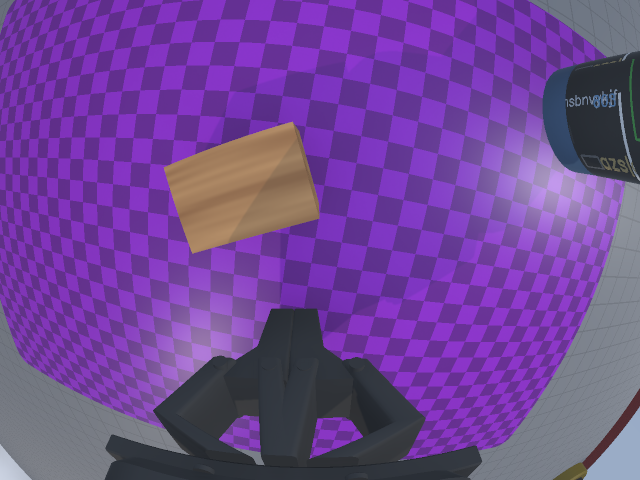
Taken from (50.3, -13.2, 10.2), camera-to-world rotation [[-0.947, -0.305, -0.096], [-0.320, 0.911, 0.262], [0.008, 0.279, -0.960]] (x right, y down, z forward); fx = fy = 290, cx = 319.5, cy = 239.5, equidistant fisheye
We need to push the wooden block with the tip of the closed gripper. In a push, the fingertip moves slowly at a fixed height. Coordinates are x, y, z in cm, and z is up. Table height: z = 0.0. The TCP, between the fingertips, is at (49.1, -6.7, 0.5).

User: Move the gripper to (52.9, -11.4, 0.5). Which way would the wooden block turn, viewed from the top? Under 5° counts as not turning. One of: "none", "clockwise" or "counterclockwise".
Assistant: clockwise

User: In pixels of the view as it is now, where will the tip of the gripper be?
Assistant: (229, 188)

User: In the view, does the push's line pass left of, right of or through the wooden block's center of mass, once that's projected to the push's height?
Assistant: Left of it

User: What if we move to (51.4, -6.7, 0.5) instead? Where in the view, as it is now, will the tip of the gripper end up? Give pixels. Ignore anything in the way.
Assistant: (239, 312)

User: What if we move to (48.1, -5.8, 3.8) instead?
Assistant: (310, 413)

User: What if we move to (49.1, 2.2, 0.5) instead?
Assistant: (253, 444)
